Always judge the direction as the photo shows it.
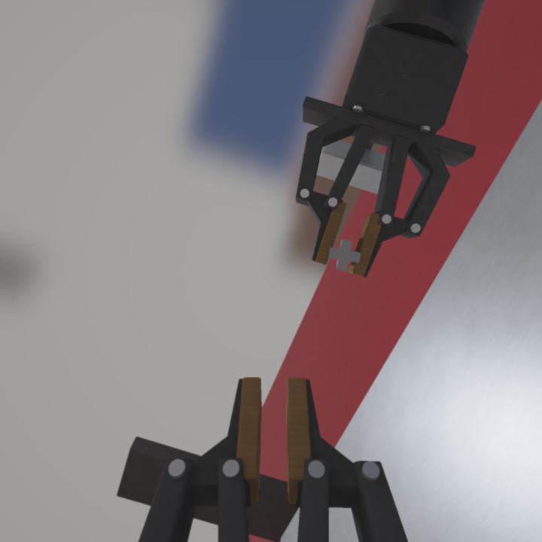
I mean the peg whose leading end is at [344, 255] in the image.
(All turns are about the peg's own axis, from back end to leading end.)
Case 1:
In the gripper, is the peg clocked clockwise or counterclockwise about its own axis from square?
counterclockwise
